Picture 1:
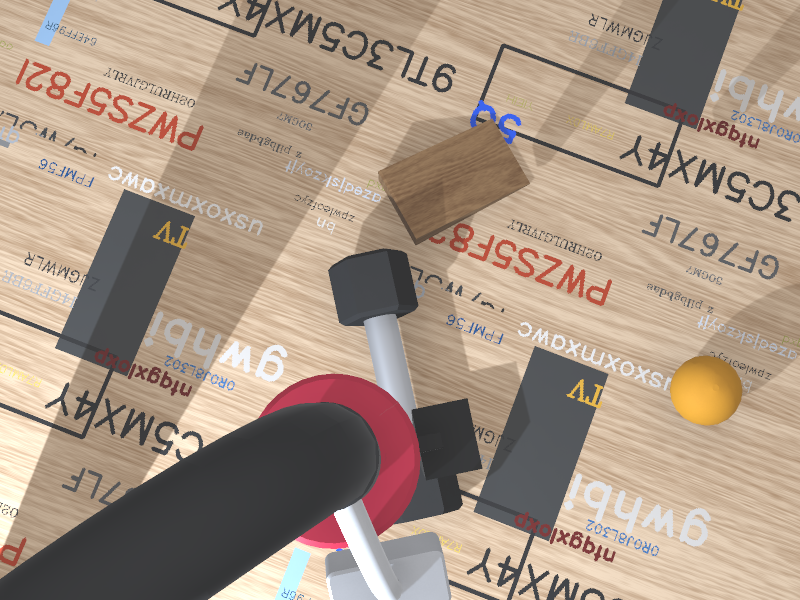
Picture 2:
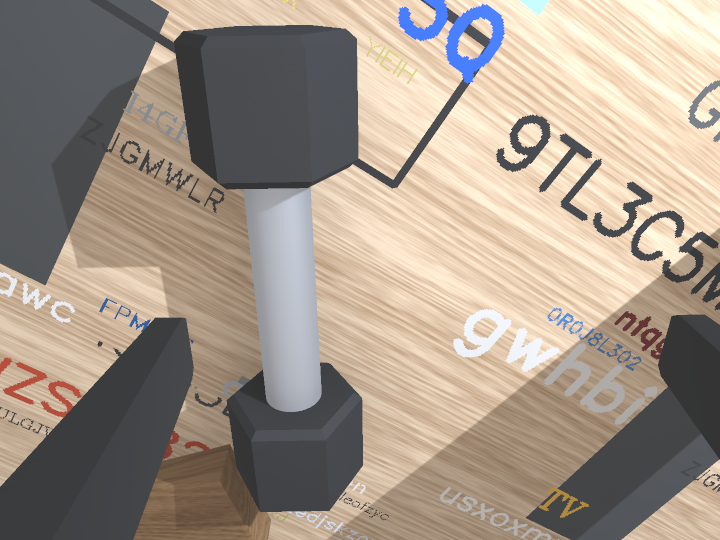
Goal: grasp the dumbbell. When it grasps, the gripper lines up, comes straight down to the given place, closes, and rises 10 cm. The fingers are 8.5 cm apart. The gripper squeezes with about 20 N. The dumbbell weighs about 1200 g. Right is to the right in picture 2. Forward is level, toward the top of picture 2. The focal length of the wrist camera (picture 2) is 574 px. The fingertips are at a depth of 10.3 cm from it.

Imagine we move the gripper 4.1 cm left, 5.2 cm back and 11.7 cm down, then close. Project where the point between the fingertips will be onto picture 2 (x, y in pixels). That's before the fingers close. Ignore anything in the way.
(285, 287)

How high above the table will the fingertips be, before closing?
2.1 cm

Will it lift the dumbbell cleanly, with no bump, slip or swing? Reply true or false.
true

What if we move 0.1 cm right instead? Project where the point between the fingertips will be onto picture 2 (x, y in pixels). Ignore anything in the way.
(431, 342)

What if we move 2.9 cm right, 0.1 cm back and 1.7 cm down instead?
(558, 298)

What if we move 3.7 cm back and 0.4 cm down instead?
(416, 478)

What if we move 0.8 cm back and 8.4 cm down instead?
(396, 214)

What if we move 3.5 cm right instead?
(624, 339)

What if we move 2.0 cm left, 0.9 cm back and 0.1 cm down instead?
(319, 381)

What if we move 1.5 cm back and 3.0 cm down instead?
(410, 324)
